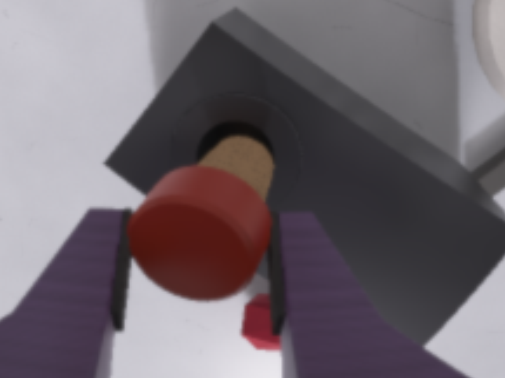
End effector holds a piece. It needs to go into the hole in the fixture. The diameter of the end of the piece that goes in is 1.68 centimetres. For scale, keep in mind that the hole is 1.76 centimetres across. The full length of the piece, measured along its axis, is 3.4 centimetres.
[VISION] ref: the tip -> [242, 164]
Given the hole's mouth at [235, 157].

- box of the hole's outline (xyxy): [196, 120, 274, 193]
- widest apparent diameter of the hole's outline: 78 px
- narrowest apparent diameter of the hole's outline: 72 px
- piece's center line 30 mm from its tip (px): [196, 241]
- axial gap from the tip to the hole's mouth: 7 mm
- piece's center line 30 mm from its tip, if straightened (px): [228, 212]
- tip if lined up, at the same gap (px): [232, 166]
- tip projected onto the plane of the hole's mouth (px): [244, 155]

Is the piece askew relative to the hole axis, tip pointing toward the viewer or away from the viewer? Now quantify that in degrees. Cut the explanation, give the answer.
toward, 15°

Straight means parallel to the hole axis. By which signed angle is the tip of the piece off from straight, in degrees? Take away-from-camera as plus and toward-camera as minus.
-15°

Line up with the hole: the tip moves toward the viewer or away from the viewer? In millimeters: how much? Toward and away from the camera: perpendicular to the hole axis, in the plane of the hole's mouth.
away, 1 mm

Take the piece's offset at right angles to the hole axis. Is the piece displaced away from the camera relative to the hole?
No

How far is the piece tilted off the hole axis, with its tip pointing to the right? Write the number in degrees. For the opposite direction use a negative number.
7

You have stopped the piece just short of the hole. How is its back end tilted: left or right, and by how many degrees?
Left, 7°

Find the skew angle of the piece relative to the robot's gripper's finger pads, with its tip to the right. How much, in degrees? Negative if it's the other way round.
18
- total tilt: 16°
